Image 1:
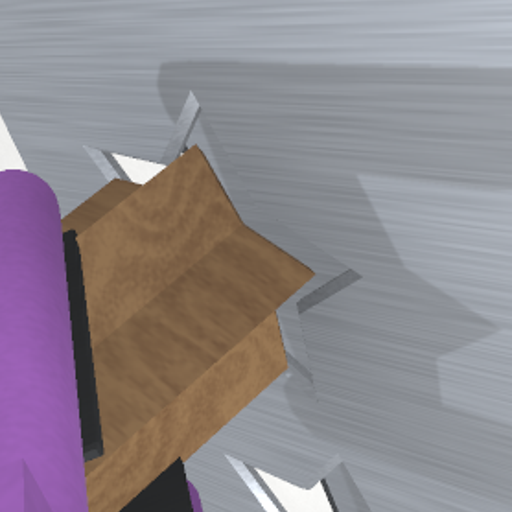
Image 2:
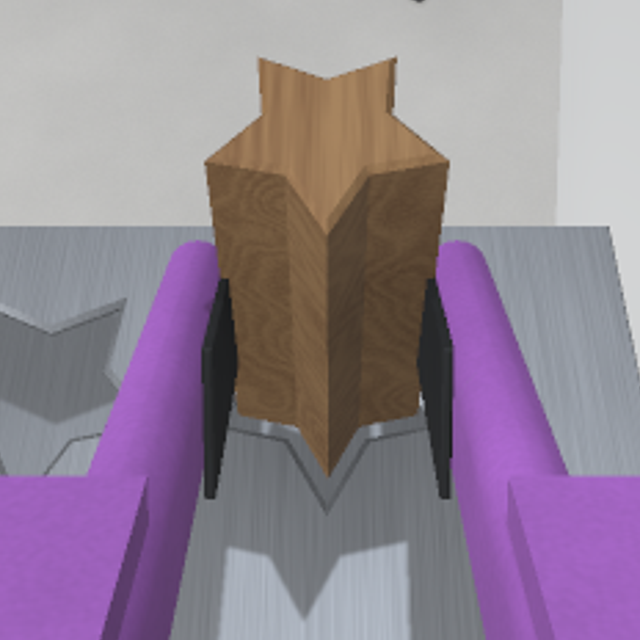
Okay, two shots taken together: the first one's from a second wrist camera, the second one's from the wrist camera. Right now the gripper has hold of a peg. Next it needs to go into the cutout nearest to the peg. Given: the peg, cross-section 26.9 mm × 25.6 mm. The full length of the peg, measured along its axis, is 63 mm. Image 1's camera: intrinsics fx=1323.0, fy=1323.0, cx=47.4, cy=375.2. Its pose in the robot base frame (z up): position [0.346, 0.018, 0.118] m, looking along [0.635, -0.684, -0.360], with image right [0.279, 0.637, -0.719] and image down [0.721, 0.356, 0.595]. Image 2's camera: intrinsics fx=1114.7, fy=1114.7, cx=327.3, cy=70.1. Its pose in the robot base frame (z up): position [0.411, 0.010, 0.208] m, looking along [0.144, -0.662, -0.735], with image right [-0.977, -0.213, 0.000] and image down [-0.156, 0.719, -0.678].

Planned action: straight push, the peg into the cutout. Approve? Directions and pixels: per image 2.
Yes. It's lined up and straight, so push it straight in.
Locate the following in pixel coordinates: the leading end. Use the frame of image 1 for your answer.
[220, 251]
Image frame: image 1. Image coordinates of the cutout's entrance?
[217, 251]
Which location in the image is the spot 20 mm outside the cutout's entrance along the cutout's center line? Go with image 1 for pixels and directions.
[78, 367]
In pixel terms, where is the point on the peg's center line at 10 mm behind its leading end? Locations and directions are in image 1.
[152, 308]
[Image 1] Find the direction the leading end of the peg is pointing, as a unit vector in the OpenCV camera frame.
[0.72, -0.60, 0.36]
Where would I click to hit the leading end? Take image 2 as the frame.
[328, 390]
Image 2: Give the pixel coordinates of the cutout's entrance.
[326, 387]
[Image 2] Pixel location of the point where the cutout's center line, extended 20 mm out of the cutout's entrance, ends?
[326, 320]
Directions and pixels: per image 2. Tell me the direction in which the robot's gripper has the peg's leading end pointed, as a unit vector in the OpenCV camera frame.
[0.00, 0.68, 0.73]
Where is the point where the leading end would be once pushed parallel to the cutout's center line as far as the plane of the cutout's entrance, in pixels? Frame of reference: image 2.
[328, 391]
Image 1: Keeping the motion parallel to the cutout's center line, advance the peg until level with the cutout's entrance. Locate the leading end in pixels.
[221, 250]
